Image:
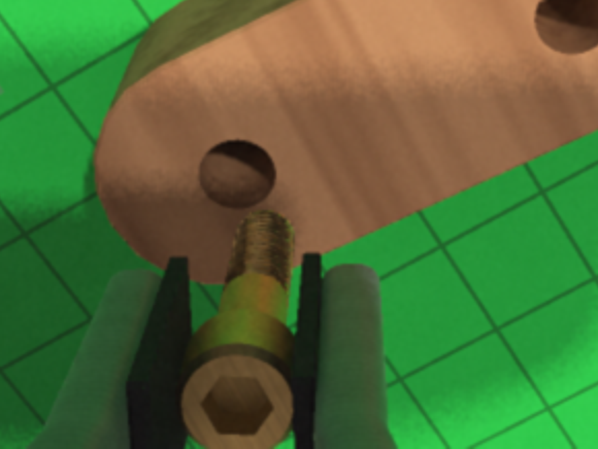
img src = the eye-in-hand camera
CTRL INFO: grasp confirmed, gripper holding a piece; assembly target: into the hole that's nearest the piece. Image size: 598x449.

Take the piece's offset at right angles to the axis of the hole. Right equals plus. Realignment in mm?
-2.9 mm
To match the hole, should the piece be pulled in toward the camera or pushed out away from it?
Pulled in
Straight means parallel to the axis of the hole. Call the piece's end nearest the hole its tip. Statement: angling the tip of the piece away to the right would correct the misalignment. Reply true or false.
false
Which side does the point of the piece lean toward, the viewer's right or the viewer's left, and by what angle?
The viewer's right, 2°
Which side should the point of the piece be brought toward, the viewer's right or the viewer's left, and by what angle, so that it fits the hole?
The viewer's left, 2°
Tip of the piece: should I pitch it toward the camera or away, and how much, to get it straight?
Toward, 6°
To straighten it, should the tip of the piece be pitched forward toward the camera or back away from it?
The tip should be pitched forward toward the camera.
